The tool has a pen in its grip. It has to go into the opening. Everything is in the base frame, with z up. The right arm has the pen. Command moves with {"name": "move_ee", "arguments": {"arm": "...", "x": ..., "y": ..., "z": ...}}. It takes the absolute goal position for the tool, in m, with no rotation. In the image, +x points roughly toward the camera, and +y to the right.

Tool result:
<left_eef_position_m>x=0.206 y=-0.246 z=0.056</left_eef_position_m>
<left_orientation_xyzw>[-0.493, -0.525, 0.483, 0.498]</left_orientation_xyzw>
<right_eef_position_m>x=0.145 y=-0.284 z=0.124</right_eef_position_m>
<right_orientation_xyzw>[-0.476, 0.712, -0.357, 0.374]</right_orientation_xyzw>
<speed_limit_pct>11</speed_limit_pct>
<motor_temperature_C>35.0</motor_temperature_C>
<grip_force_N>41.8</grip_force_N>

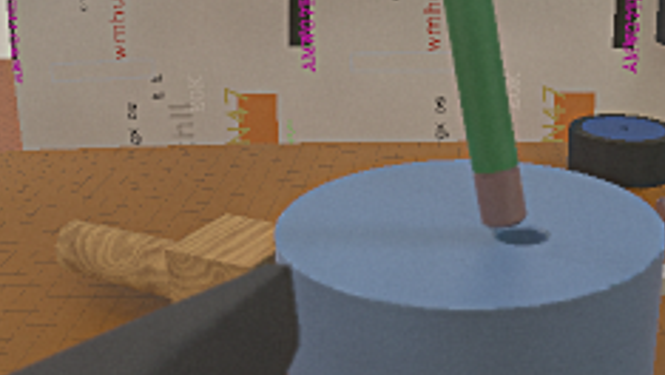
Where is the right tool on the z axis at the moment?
0.124 m

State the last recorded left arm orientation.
[-0.493, -0.525, 0.483, 0.498]

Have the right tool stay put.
{"name": "move_ee", "arguments": {"arm": "right", "x": 0.145, "y": -0.284, "z": 0.124}}
